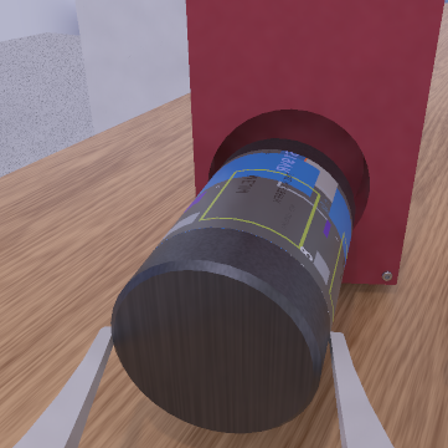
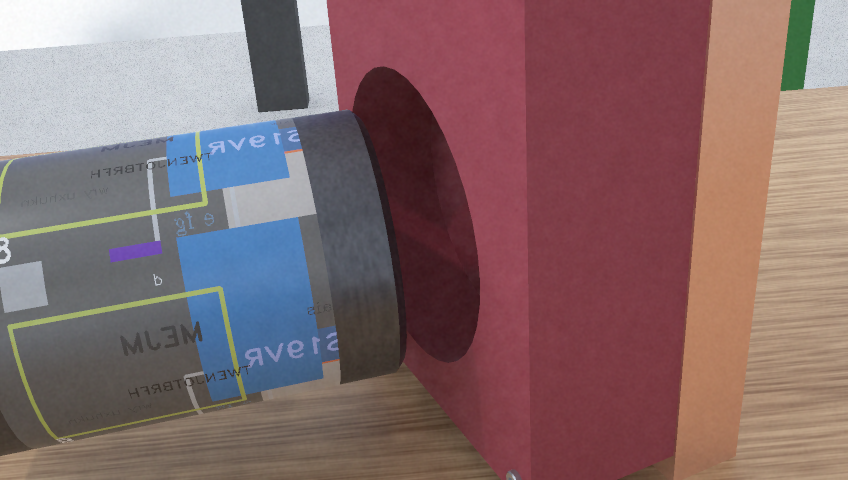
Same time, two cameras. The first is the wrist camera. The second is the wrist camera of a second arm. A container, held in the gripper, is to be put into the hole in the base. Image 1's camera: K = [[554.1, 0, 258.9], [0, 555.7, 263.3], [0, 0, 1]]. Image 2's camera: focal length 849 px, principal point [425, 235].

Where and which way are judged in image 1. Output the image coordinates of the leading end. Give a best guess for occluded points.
[282, 207]

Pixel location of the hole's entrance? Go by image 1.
[288, 190]

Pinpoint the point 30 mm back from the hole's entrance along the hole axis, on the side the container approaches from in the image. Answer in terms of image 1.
[288, 220]

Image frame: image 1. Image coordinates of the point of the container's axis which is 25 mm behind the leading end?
[270, 233]

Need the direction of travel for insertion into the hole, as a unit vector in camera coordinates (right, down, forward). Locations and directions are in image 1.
[0.05, -0.52, 0.85]

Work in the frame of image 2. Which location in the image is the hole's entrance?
[406, 217]

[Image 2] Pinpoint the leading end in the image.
[376, 240]

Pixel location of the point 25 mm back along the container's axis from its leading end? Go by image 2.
[273, 258]

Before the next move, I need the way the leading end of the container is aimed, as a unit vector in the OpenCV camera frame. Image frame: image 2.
[0.97, -0.17, 0.19]

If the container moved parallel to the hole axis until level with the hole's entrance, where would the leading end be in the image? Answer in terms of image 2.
[404, 232]

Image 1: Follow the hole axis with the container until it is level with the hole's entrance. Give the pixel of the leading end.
[282, 200]

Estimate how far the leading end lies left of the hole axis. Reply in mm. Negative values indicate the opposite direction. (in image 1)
2

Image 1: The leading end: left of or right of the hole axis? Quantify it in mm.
2 mm left

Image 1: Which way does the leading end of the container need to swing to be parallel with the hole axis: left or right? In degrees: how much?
11° left

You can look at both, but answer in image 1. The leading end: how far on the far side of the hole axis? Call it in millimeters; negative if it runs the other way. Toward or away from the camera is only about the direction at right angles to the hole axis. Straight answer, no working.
5

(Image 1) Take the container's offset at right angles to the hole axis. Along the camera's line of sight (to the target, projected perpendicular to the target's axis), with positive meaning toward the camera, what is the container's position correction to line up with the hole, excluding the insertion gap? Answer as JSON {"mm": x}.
{"mm": 5}

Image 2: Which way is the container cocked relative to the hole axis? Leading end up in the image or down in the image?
down

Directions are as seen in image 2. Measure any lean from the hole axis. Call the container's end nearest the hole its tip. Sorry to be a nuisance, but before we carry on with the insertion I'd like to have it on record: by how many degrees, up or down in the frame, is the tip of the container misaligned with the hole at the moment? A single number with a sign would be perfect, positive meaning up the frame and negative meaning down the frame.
-5°

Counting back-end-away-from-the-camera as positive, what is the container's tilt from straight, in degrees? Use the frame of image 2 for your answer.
10 degrees

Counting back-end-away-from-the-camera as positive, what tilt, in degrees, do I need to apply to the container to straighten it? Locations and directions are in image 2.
-10 degrees
